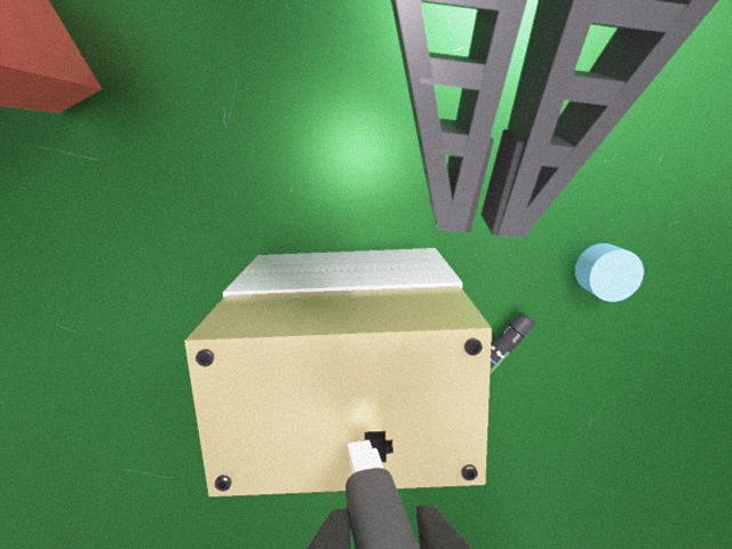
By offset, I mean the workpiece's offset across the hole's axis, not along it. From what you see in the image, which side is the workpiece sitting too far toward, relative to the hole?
The left
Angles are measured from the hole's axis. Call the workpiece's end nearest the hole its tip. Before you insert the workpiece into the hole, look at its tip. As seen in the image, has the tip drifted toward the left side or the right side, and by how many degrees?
The left side, 11 degrees
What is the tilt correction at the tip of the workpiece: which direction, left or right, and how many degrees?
Right, 11°
